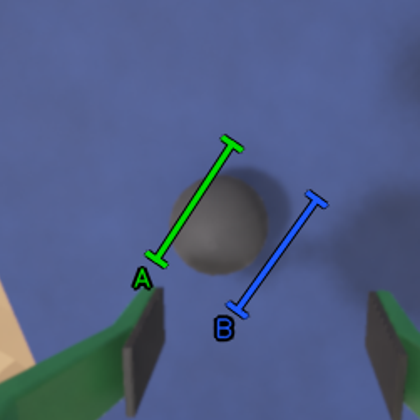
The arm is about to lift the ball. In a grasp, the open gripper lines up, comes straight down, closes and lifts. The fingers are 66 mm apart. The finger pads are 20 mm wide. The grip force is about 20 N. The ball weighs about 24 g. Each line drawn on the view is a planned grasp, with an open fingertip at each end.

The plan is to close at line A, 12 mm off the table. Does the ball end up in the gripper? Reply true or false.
true
